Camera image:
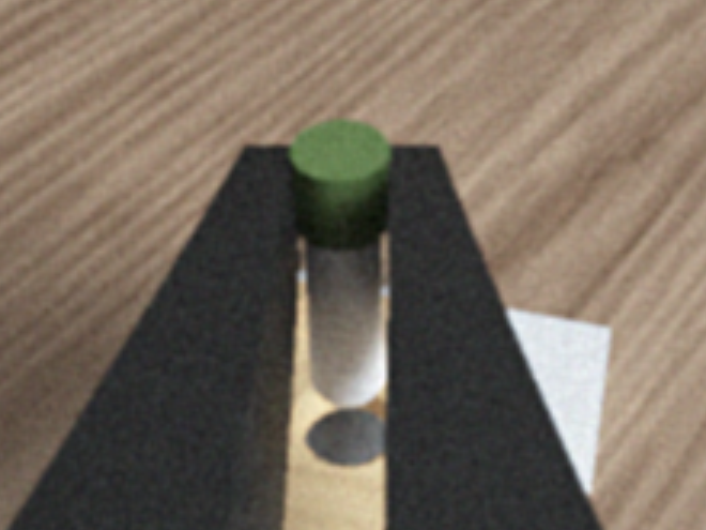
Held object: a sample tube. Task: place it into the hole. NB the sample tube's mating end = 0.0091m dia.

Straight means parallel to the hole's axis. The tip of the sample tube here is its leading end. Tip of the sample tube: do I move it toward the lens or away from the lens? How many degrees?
Away from the lens, 5°
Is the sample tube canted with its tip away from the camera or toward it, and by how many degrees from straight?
Tip toward the camera, 5°
